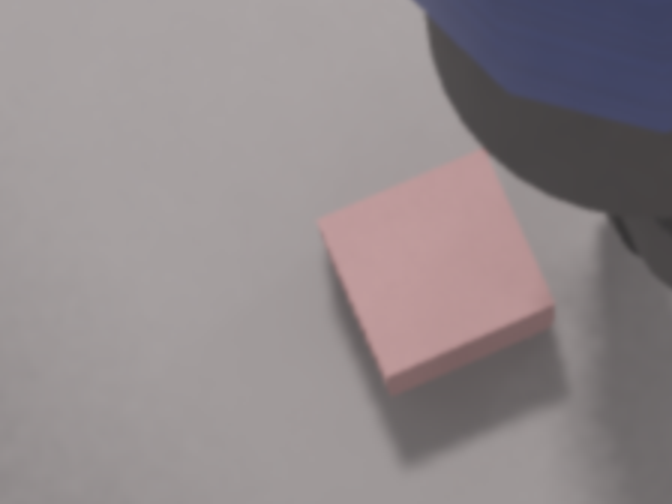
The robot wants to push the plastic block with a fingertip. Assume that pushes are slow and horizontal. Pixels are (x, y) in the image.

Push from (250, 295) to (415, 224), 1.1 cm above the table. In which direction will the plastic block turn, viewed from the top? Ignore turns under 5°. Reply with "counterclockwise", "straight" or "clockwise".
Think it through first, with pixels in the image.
In the image, it goes mostly right.
The center of mass is at (436, 273).
The push's line passes above the center of mass.
Pushing right, above the center of mass, turns it clockwise.
Answer: clockwise
